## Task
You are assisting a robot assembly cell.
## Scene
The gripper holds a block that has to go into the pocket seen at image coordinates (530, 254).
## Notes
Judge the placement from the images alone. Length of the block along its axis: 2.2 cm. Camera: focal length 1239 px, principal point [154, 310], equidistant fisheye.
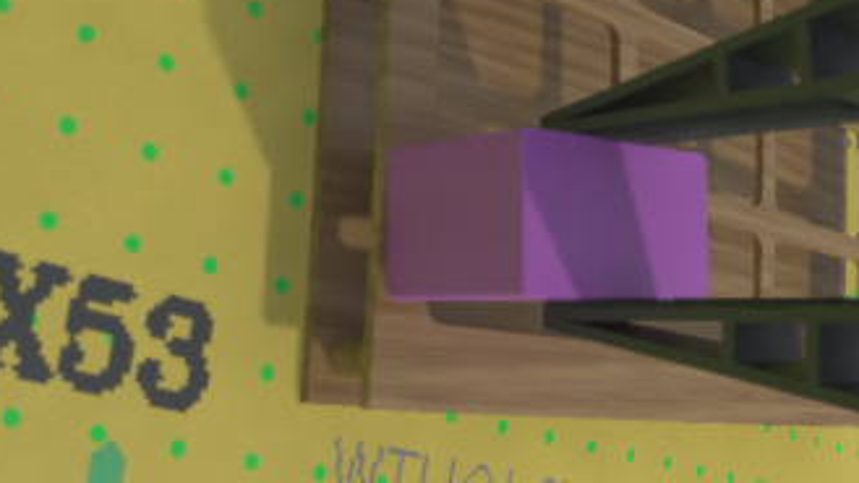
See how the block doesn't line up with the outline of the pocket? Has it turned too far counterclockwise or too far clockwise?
counterclockwise

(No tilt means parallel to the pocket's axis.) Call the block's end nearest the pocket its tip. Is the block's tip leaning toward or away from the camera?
It's leaning away from the camera.

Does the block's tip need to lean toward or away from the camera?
It needs to lean toward the camera.

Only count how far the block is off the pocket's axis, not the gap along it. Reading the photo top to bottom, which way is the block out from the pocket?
Toward the top

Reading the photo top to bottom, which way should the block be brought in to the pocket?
Toward the bottom

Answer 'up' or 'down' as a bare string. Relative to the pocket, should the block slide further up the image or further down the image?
down

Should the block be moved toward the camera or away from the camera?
away from the camera

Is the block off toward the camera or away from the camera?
toward the camera
